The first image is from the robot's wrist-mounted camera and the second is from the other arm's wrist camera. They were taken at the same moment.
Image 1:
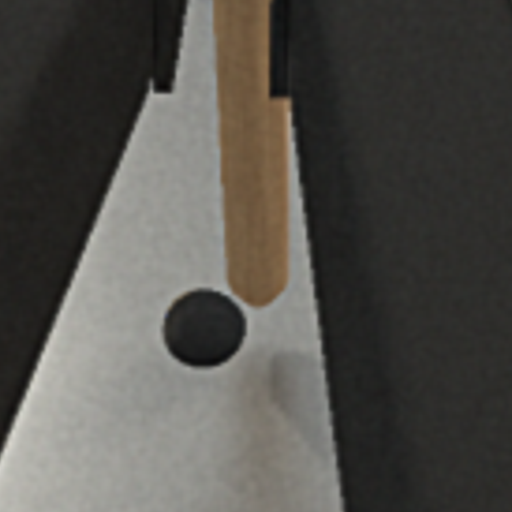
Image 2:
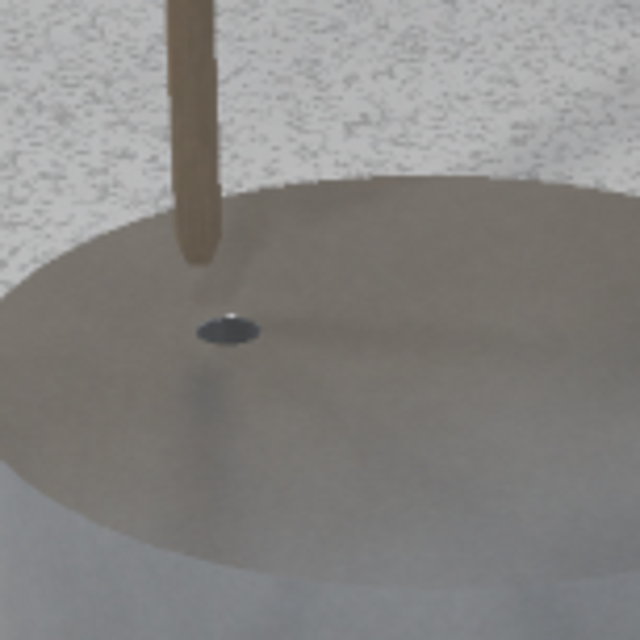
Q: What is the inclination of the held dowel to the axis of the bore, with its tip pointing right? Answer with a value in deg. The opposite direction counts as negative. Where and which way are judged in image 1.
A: 0

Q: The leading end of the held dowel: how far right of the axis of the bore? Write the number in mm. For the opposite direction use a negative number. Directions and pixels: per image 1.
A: 5

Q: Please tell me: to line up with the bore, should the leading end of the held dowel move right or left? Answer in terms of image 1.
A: left

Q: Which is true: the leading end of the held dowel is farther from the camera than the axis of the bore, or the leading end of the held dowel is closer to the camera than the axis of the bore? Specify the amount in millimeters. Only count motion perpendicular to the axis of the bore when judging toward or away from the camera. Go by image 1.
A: 0 mm
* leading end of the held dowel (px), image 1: [258, 291]
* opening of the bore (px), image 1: [204, 327]
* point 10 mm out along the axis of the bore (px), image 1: [200, 269]
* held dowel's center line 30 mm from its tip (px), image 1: [253, 87]
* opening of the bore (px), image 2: [228, 330]
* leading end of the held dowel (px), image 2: [199, 260]
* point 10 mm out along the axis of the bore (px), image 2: [225, 242]
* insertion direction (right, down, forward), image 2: [0.02, 0.93, 0.38]
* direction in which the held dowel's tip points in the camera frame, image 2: [0.02, 0.93, 0.38]
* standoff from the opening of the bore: 7 mm
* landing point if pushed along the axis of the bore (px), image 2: [201, 317]
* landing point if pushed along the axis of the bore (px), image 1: [259, 329]

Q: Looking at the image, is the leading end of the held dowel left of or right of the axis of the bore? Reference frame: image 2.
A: left

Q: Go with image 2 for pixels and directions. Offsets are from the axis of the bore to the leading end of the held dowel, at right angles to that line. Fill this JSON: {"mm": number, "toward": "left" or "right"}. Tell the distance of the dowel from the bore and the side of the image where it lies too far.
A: {"mm": 3, "toward": "left"}
